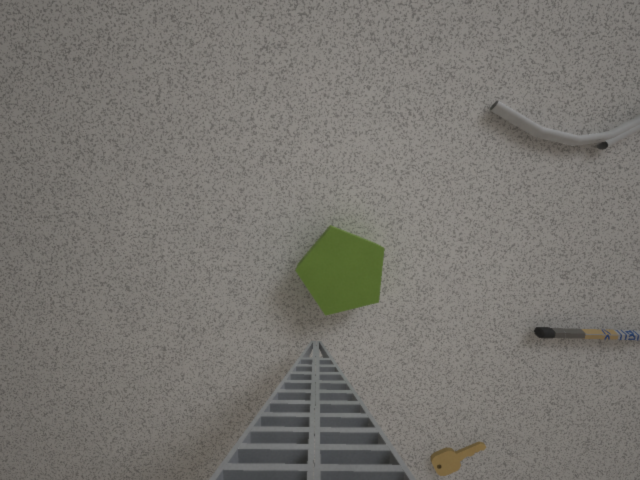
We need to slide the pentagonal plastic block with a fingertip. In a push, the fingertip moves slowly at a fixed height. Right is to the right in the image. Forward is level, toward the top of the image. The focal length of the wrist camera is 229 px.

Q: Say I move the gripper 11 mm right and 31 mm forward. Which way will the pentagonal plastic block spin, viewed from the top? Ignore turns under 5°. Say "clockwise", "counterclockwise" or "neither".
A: neither

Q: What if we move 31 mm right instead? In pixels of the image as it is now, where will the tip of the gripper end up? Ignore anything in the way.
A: (360, 343)

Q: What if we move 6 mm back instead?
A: (316, 351)

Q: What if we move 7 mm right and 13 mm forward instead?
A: (326, 326)

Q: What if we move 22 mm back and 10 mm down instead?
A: (316, 363)

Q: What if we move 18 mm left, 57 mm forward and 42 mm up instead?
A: (278, 284)

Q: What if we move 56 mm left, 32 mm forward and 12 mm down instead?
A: (239, 293)
